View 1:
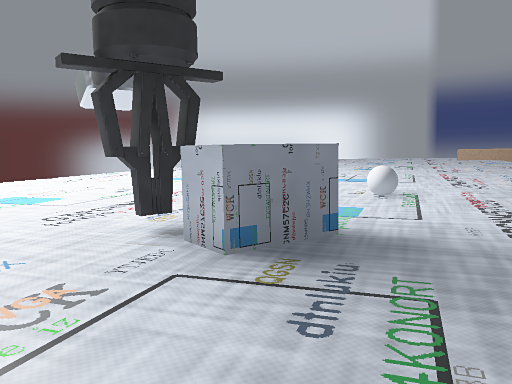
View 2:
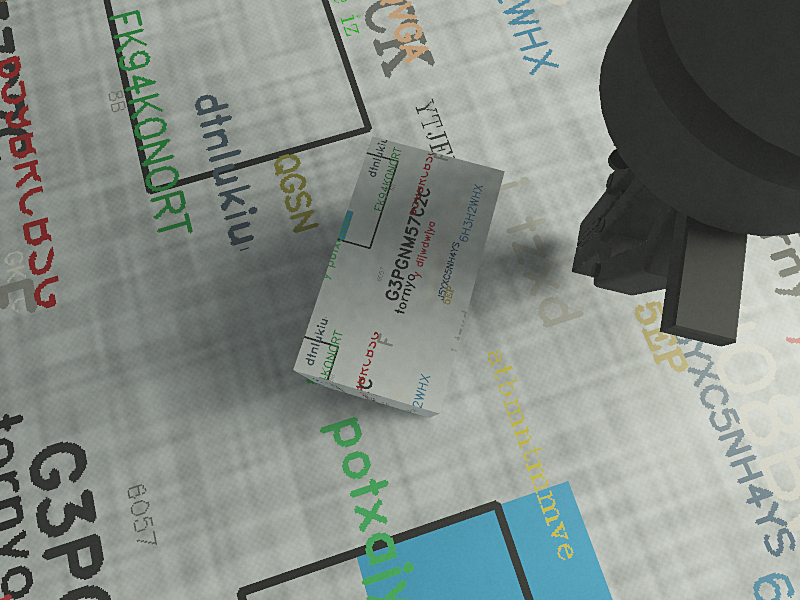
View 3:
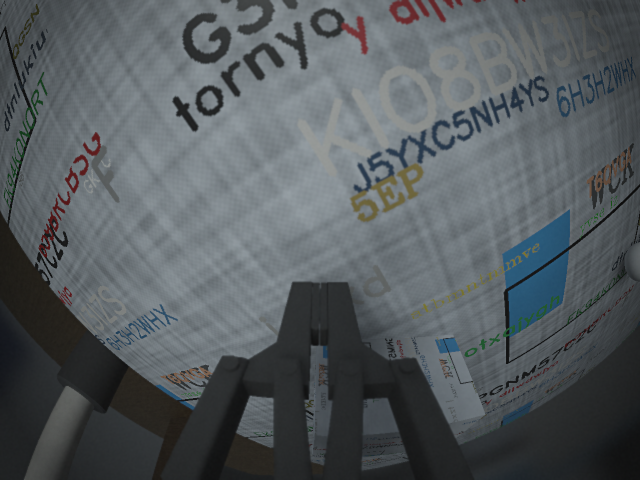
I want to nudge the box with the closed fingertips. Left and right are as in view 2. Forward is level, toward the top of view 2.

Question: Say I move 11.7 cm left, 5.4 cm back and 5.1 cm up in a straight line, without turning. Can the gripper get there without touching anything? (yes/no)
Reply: no
